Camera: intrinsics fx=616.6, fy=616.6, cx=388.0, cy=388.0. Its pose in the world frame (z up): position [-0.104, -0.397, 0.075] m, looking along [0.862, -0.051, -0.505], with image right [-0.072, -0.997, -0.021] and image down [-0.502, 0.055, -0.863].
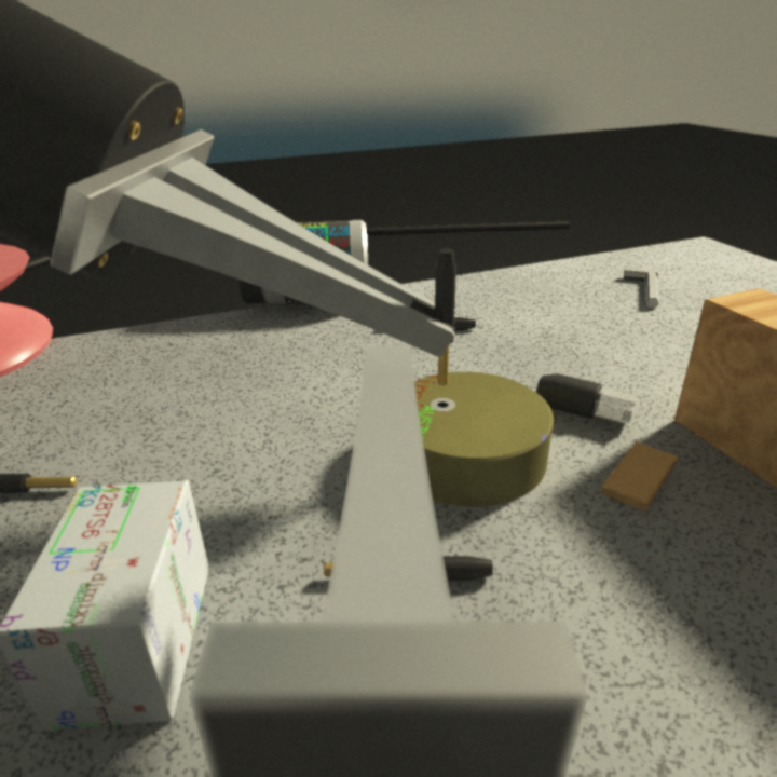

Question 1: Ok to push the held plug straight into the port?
Yes. It's lined up and straight, so slide it straight in.
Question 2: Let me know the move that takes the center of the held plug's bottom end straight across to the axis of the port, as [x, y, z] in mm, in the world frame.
[0.0, -0.2, 0.0]
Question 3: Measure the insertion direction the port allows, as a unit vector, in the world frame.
[0.00, 0.00, -1.00]
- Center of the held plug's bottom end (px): (442, 384)
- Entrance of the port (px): (442, 404)
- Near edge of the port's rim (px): (442, 407)
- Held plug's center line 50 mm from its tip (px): (446, 253)
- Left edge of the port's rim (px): (436, 404)
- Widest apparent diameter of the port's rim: 12 px
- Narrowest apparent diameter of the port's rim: 6 px
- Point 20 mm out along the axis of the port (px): (444, 358)
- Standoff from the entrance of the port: 9.1 mm
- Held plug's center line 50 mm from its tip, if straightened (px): (446, 253)
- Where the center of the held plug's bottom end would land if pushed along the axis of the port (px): (442, 404)
